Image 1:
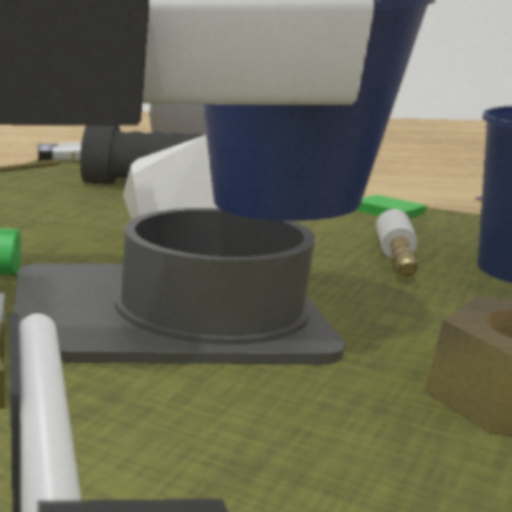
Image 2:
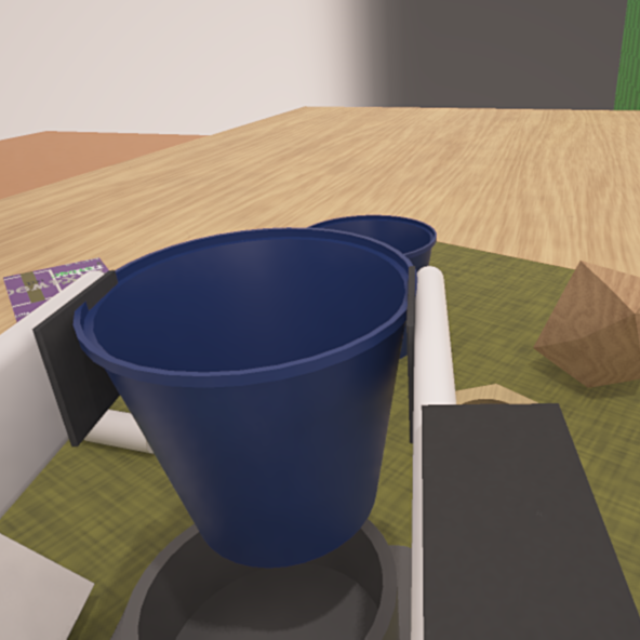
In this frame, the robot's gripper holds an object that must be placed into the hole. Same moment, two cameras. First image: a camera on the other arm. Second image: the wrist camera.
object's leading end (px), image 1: [285, 201]
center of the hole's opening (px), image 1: [217, 231]
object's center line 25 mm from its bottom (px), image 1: [294, 113]
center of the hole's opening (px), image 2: [265, 588]
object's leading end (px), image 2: [288, 492]
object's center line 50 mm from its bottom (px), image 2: [258, 302]
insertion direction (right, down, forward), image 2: [0.01, 0.90, 0.44]
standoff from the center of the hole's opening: 9.7 mm
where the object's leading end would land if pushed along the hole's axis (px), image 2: [293, 523]
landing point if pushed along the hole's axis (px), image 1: [280, 233]
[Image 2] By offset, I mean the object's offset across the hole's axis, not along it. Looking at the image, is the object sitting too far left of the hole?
No
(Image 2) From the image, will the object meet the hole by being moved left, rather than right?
Yes
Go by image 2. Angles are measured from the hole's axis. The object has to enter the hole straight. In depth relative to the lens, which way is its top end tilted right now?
Toward the lens
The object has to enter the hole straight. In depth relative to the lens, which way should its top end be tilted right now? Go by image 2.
Away from the lens
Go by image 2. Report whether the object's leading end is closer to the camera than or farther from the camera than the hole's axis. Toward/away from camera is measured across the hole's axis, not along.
farther
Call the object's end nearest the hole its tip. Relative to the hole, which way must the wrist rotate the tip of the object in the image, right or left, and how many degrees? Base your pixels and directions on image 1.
Left, 2.2 degrees
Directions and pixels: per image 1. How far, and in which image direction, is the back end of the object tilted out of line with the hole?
2.2° to the left
